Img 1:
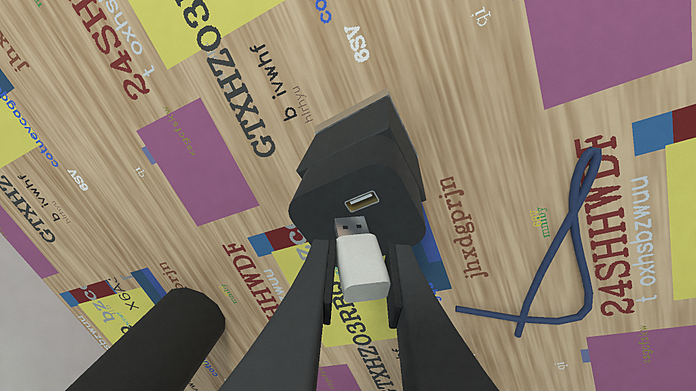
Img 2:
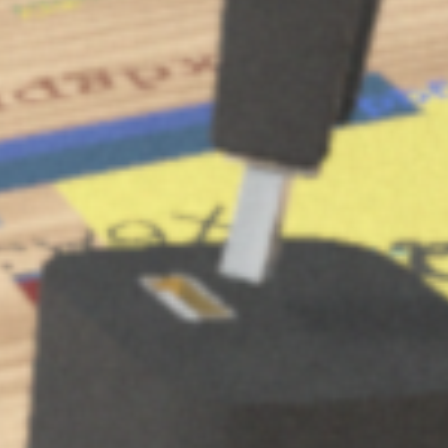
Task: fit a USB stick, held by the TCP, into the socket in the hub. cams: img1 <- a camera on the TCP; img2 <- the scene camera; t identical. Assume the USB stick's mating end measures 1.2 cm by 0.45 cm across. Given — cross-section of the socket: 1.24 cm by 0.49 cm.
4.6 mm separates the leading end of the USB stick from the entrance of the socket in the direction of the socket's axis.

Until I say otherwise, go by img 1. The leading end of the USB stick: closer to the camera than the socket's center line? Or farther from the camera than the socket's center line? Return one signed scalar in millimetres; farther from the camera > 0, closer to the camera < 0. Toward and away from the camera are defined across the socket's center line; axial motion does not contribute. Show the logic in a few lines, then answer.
Img 1: tip at (349, 220), socket at (361, 201)
Img 2: tip at (245, 277), socket at (187, 297)
Let g be the gap along the axis, d the offset away from img 1's camera, and s the offset to the right in img 1
s ≈ -3.8 mm
In img 1 it looks 8.2 mm out along the axis: 0.56 g + 0.83 d + 0.02 s = 8.2
In img 2 it looks 2.7 mm out along the axis: 0.95 g - 0.06 d + 0.32 s = 2.7
Solving: g = 4.6 mm, d = 6.9 mm
=> 6.9
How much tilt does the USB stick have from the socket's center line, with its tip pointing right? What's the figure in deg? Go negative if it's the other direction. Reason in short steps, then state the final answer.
Tip at (349, 220)
30 mm back along its center line: (365, 285)
If it were straight, that would be at (339, 278)
The difference has a component of 27.3 px right
At about 3.15 px/mm, that's 27.3 / 3.15 = 8.7 mm
Its rear end leans asin(8.7 / 30) = 17° that way, so its tip points left
=> -17
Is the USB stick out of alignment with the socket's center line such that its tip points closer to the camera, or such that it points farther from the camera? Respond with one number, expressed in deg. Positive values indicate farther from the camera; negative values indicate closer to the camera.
-5
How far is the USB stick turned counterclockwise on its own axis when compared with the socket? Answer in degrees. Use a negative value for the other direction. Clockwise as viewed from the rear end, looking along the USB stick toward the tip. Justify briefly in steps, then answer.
Across its tip, its midline runs from (334, 221) to (363, 219)
Matched to the socket, that would run from (336, 227) to (362, 213)
So it's rolled about 33° clockwise
=> -33
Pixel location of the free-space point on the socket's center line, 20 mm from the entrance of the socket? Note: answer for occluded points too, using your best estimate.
(357, 234)
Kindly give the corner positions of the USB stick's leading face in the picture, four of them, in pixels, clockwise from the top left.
(334, 217), (364, 215), (363, 223), (334, 226)
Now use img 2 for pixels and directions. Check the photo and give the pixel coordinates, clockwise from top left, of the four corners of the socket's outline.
(144, 280), (184, 277), (231, 315), (189, 318)
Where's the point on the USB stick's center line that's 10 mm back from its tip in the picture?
(266, 187)
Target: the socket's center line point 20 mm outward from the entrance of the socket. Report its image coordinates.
(202, 123)
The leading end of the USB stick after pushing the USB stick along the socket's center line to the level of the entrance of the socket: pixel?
(242, 317)
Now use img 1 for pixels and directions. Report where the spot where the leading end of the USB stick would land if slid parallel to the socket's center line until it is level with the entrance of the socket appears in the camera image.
(350, 214)
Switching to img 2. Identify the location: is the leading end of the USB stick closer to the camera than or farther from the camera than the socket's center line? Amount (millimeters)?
Closer, 4.9 mm
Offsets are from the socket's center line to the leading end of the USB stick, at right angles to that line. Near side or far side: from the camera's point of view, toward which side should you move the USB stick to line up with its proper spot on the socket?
Far side
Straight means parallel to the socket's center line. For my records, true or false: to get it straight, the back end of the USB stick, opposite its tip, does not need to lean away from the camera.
True
